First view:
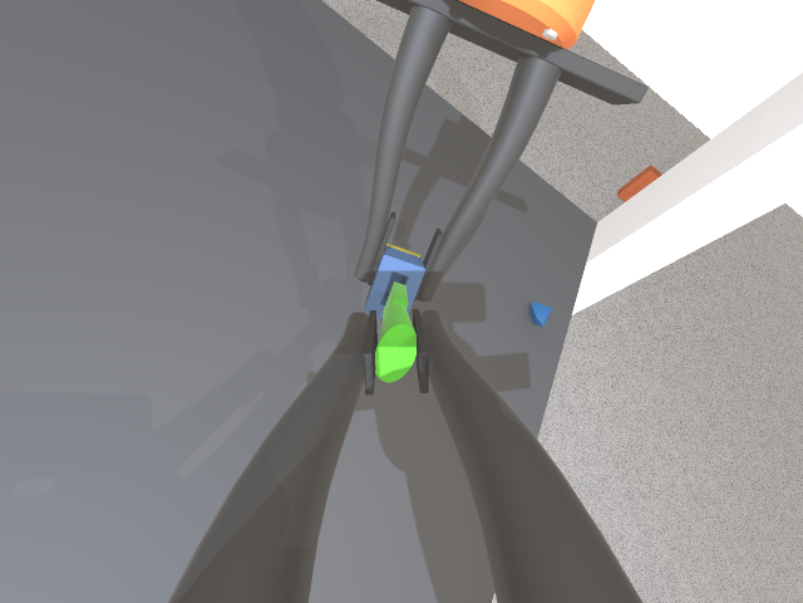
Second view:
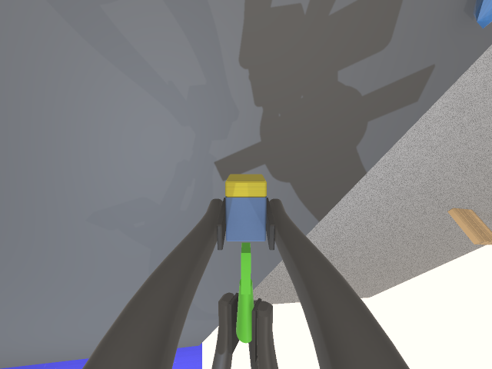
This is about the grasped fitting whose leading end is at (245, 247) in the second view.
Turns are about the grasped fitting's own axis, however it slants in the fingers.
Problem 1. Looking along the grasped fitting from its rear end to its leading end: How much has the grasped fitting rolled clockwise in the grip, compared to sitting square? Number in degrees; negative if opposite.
21
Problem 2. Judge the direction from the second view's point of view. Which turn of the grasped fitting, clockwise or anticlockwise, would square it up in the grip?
Clockwise
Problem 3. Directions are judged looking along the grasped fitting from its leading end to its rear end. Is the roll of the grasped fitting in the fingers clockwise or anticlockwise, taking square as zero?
Anticlockwise
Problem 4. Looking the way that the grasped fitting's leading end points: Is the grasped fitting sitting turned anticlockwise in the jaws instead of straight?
No
